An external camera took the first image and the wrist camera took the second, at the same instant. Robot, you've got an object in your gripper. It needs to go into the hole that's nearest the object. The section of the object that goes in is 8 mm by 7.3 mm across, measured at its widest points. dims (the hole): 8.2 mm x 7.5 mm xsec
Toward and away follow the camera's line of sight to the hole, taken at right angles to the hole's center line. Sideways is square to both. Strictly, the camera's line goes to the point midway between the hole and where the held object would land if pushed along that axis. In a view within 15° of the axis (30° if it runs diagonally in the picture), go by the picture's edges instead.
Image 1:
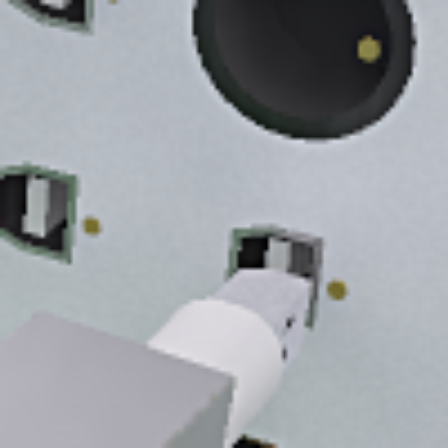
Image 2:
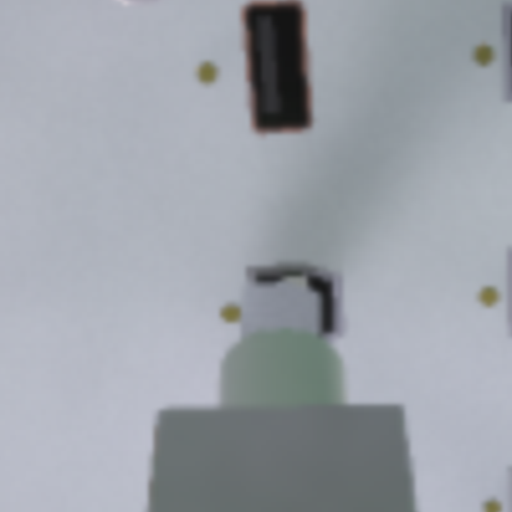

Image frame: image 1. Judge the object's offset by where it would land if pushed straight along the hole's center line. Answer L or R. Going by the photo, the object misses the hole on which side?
R

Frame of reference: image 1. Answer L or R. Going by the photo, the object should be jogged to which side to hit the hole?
L
